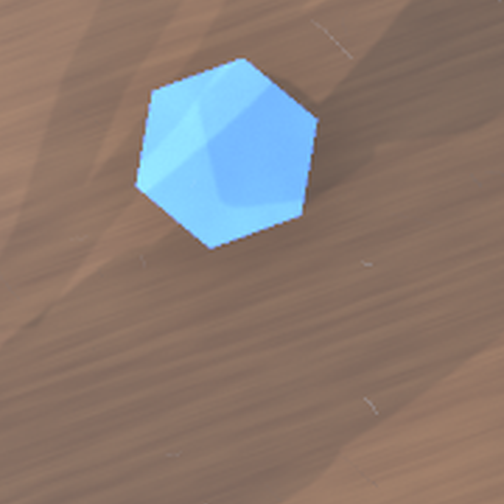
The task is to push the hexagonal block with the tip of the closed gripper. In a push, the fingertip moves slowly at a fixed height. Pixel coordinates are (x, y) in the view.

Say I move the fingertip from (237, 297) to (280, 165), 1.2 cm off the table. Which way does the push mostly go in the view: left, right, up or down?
up

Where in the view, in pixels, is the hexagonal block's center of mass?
(225, 153)

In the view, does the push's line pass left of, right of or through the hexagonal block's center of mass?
Right of it

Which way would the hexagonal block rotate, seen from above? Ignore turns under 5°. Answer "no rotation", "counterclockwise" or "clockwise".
counterclockwise
